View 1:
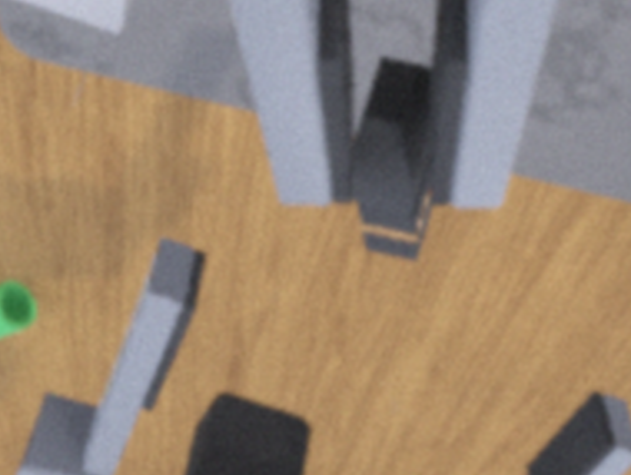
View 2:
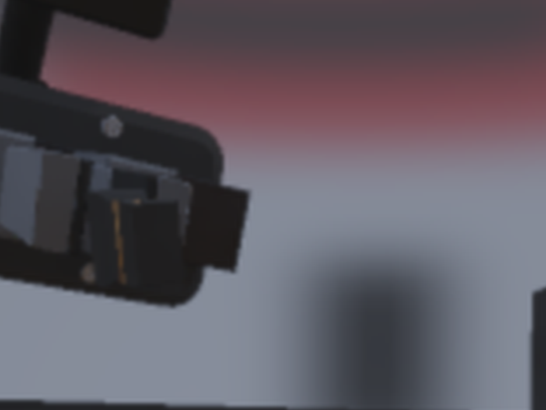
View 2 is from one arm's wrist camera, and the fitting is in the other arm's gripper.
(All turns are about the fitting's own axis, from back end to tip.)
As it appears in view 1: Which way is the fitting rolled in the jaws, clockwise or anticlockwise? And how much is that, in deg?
14 degrees clockwise

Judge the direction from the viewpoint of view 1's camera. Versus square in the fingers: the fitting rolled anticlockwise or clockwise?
clockwise
